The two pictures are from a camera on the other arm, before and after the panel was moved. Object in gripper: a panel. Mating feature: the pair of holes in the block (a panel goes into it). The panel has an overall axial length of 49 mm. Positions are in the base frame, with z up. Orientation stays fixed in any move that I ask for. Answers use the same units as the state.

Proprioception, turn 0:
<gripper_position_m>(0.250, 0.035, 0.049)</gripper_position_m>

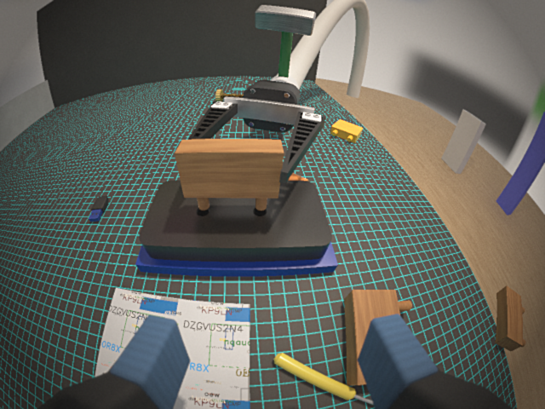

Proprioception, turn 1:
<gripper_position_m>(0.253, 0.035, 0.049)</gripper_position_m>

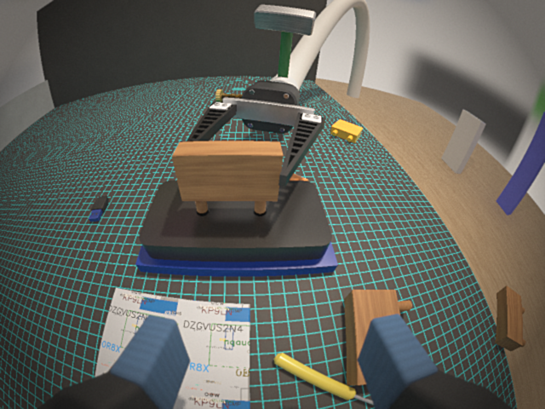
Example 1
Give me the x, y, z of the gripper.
(0.253, 0.035, 0.049)
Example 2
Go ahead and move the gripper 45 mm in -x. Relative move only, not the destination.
(-0.045, 0.000, 0.000)
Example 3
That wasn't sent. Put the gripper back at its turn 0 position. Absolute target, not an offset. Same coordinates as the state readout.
(0.250, 0.035, 0.049)
